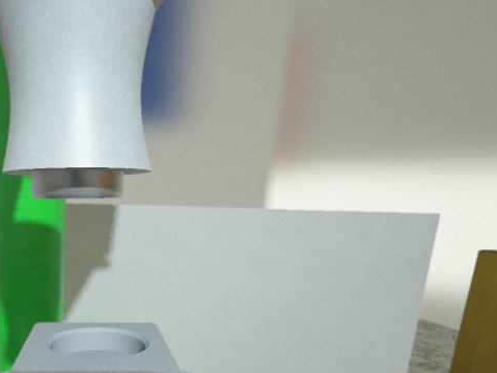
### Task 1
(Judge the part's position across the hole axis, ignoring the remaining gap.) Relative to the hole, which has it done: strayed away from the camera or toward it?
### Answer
away

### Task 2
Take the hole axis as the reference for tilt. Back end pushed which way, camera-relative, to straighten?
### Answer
Away from the camera.

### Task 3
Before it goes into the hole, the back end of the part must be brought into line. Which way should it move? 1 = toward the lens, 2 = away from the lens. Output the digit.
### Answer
2

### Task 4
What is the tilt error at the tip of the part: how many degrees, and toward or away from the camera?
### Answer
2° away from the camera

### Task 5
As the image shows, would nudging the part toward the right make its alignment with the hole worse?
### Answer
No

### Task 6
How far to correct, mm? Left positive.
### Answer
-5.0 mm
